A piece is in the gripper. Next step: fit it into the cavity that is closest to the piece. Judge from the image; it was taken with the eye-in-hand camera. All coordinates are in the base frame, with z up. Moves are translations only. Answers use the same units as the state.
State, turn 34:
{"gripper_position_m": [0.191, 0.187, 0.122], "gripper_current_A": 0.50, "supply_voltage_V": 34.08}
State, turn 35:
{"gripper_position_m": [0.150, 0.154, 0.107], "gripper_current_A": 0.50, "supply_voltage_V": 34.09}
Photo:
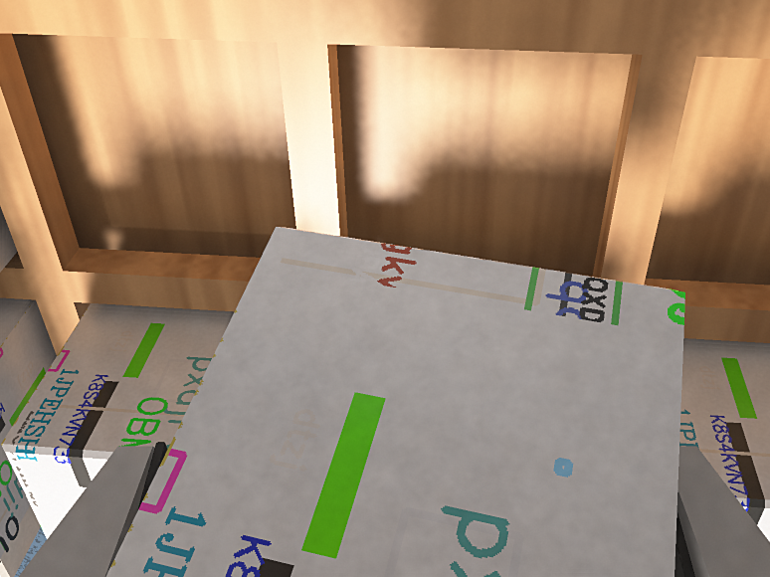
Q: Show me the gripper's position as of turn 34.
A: [0.191, 0.187, 0.122]
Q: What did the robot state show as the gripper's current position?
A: [0.150, 0.154, 0.107]
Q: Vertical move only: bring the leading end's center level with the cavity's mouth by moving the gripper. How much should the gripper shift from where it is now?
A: [0.000, 0.000, -0.041]
